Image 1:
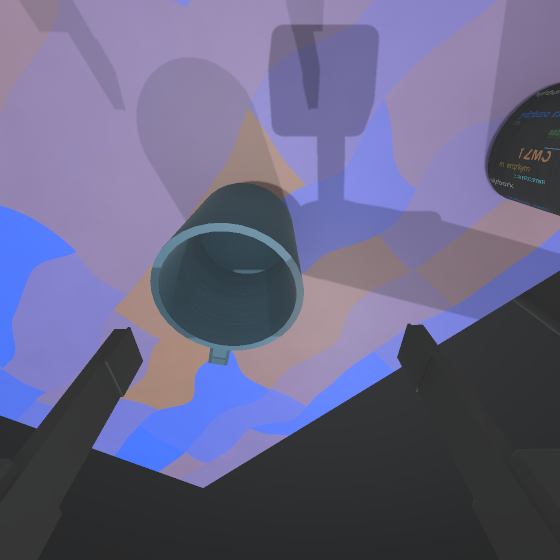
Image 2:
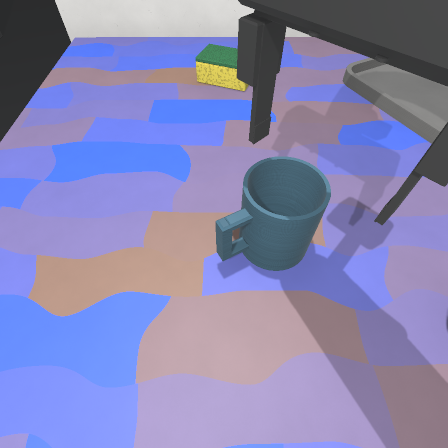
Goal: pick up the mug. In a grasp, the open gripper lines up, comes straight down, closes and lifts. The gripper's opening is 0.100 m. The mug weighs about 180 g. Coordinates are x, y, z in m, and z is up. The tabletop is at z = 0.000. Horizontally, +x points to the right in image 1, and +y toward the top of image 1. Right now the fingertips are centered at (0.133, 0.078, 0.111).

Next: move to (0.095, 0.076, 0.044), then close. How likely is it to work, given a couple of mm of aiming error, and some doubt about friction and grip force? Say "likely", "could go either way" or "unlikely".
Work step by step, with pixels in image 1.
Open fingertips: (124, 267) and (292, 265)
Their height above the table: 0.044 m
Way in: a finger hits the mug at (296, 316).
Answer: unlikely

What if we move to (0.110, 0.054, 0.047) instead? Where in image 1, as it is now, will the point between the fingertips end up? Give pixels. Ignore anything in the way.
(237, 298)

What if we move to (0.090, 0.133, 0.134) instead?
(46, 223)

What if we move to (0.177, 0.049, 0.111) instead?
(372, 391)

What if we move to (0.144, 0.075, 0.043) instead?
(291, 265)

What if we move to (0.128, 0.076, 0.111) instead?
(258, 347)

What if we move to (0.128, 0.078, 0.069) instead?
(263, 284)

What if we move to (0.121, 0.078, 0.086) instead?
(246, 304)

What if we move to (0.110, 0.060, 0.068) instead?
(230, 312)
